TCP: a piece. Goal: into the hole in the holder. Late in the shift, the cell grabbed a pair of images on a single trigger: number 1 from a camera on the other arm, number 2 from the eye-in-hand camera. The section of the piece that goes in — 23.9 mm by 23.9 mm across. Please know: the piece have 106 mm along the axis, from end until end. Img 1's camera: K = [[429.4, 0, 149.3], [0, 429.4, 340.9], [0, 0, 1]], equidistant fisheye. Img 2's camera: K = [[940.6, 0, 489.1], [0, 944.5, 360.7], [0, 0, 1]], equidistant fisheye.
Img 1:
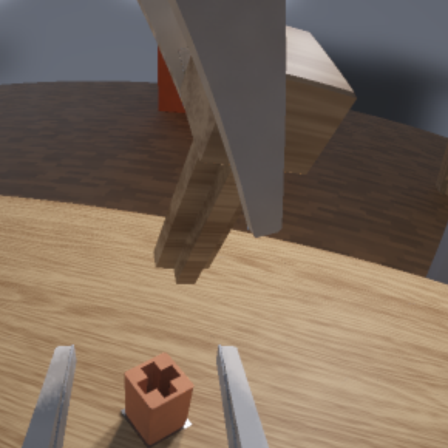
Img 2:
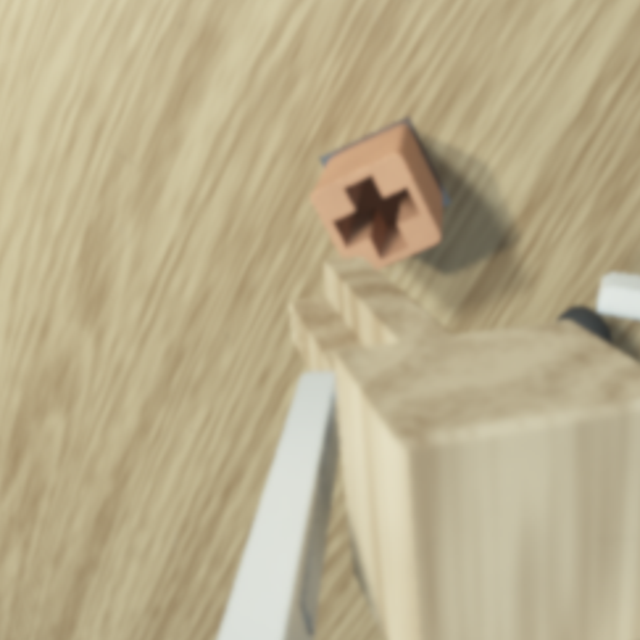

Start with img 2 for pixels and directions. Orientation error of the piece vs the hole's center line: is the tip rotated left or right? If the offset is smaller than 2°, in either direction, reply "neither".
left

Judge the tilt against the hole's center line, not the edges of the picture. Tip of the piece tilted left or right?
Left

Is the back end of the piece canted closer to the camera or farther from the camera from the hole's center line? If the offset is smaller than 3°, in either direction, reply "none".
closer

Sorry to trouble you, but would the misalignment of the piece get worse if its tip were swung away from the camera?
Yes

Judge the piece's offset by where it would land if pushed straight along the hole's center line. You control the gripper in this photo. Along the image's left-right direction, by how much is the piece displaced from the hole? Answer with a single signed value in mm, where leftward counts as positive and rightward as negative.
+1 mm

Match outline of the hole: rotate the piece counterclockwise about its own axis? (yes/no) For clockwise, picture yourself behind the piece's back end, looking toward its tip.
yes

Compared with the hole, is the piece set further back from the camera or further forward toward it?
Further forward
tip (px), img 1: (181, 260)
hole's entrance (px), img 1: (158, 379)
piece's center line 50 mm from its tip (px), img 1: (217, 182)
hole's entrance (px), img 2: (376, 217)
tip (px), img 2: (346, 313)
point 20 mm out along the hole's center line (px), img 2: (371, 238)
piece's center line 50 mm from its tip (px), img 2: (411, 391)
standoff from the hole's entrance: 88 mm
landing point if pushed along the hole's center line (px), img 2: (376, 199)
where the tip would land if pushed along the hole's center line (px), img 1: (168, 378)

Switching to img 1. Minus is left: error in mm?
6 mm
